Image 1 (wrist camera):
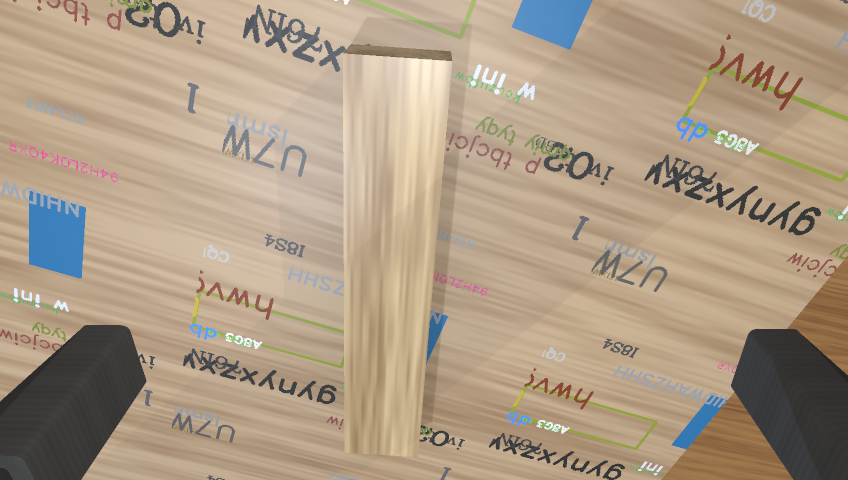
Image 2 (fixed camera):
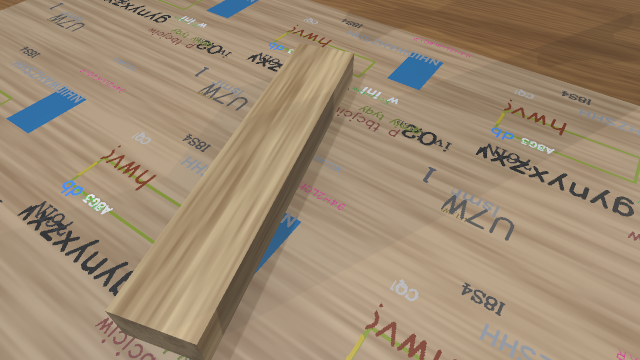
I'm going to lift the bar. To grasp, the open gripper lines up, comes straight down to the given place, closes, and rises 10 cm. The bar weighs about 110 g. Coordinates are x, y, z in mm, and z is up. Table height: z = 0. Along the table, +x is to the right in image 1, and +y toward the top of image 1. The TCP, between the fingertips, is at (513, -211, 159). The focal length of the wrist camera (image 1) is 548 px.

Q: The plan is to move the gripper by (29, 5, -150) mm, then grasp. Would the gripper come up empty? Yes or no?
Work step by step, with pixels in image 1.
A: Open fingertips: (386, 99) and (632, 99)
Their height above the table: 9 mm
Way in: a finger hits the bar at (364, 94).
Answer: Yes

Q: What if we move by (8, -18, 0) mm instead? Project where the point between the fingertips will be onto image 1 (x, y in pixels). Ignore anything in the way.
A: (481, 436)

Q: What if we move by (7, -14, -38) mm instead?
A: (463, 298)

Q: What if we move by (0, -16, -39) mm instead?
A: (435, 301)

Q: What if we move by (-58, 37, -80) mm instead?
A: (217, 43)
